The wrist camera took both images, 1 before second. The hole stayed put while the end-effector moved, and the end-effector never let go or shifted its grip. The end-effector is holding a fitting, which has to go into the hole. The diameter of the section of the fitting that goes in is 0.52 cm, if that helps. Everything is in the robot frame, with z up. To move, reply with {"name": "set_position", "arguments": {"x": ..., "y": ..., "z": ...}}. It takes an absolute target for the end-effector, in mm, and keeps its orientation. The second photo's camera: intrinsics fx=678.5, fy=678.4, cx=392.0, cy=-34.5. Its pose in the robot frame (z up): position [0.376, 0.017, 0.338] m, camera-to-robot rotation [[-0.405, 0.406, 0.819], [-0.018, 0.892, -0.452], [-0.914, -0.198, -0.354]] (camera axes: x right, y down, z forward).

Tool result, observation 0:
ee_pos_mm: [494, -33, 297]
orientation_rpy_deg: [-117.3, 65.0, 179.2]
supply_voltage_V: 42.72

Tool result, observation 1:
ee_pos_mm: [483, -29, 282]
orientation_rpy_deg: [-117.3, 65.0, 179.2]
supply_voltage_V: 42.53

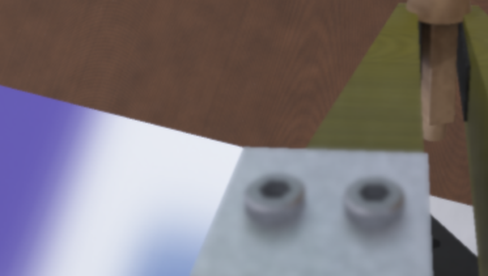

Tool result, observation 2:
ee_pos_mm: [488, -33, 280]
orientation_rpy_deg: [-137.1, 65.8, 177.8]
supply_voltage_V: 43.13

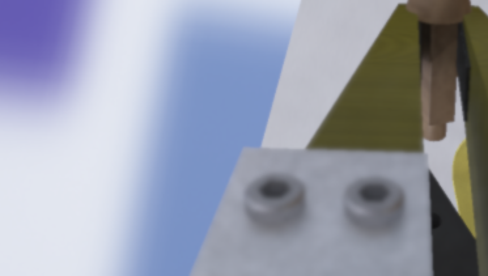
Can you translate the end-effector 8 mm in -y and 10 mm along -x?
{"name": "set_position", "arguments": {"x": 478, "y": -41, "z": 280}}
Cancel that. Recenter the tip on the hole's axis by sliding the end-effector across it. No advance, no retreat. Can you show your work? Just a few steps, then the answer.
Now at [488, -33, 280]
Move by [2, -2, -1]
x: 488 + 2 = 490
y: -33 - 2 = -35
z: 280 - 1 = 279
So: {"name": "set_position", "arguments": {"x": 490, "y": -35, "z": 279}}
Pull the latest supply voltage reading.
43.13 V
